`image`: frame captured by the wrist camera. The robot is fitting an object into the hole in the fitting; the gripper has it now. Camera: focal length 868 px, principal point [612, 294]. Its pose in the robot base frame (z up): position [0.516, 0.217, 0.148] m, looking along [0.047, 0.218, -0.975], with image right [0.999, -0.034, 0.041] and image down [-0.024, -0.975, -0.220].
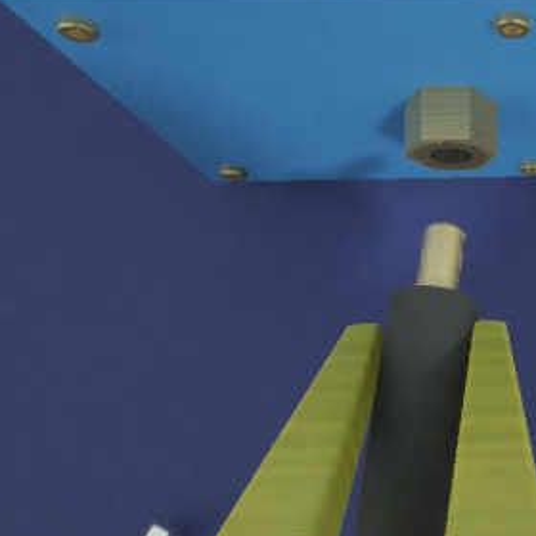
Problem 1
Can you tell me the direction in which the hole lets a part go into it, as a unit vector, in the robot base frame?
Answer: [0.00, 1.00, 0.00]
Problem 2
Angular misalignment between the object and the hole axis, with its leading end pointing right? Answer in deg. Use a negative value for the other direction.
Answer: 6
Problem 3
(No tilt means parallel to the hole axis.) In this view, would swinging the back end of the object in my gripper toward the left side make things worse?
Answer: Yes
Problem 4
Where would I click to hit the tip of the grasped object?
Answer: [445, 228]
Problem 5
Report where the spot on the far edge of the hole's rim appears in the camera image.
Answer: [451, 163]
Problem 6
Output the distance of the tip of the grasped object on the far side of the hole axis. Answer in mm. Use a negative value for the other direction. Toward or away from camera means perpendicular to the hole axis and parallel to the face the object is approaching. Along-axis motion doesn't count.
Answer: 0.9
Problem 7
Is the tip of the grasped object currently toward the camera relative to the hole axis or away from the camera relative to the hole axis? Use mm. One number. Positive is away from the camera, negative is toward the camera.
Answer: 0.9
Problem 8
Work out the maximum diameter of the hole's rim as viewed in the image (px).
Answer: 43
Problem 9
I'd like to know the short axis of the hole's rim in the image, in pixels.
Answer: 16
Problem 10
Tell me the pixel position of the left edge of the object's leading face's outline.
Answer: [431, 226]
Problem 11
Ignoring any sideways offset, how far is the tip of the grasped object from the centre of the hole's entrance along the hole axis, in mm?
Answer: 10.3 mm
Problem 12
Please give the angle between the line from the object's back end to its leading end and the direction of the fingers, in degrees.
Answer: 34
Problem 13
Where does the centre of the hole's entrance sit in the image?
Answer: [451, 155]
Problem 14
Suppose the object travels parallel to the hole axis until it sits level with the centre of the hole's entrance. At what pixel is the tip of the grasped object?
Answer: [446, 158]
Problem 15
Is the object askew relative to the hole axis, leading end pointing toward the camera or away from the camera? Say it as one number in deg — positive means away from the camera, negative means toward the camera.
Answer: 8
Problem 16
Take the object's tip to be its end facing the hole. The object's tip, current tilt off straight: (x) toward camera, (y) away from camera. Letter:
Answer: y
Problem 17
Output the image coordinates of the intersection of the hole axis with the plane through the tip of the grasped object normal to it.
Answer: [450, 226]
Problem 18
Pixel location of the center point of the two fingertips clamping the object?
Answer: [429, 337]
